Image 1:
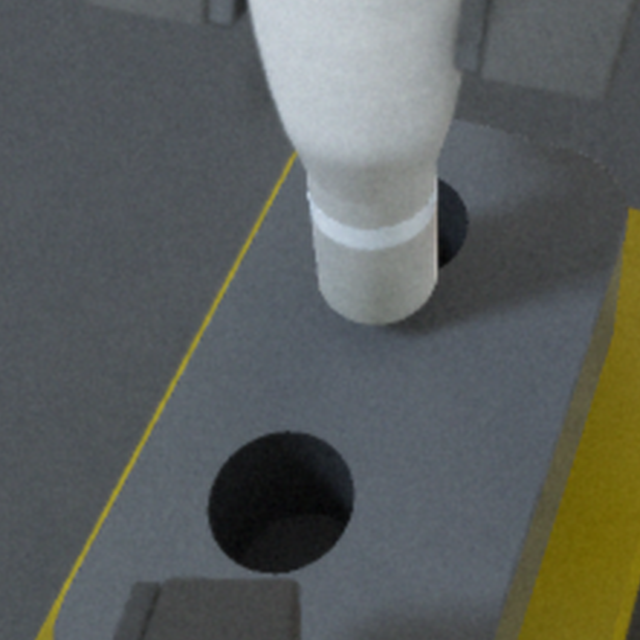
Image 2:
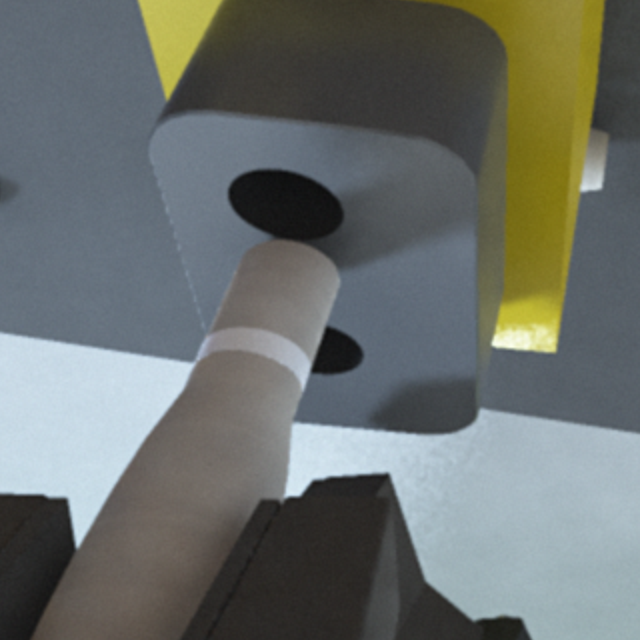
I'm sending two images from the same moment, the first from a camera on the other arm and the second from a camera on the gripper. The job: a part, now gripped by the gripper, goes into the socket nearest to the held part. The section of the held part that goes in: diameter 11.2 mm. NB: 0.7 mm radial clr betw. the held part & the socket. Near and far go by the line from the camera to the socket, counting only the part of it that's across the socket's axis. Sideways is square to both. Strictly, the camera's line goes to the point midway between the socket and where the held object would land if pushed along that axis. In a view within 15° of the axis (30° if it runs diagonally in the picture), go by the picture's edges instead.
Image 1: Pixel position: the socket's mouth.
(405, 223)
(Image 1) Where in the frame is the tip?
(378, 276)
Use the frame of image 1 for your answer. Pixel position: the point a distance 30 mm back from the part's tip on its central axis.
(365, 57)
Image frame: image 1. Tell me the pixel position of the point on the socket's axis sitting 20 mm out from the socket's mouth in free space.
(394, 99)
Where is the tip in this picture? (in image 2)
(291, 270)
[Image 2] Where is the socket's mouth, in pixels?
(286, 205)
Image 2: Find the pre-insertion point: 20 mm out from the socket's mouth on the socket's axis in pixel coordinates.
(223, 364)
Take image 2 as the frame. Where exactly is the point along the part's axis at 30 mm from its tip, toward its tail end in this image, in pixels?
(192, 521)
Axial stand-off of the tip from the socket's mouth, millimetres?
3.0 mm
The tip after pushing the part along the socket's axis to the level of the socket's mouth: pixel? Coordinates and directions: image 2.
(299, 249)
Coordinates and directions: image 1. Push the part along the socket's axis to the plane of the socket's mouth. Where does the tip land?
(380, 292)
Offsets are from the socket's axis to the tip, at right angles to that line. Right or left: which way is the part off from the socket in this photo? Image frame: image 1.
It's off to the left.
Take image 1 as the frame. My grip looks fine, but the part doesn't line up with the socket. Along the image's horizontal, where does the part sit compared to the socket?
To the left of it.
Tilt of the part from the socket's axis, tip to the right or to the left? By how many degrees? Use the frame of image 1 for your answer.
left, 2°
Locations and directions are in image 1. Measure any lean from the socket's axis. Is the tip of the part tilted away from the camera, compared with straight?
No
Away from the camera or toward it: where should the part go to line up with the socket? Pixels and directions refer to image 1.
Away from it
